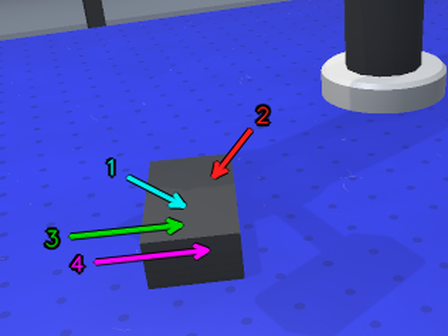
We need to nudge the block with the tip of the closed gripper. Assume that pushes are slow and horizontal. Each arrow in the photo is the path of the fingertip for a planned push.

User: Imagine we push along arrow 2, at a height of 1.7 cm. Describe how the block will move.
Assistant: It slides along with almost no turn.

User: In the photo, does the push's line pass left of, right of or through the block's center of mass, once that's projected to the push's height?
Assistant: Through it

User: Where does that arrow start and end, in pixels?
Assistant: From (250, 130) to (214, 175)
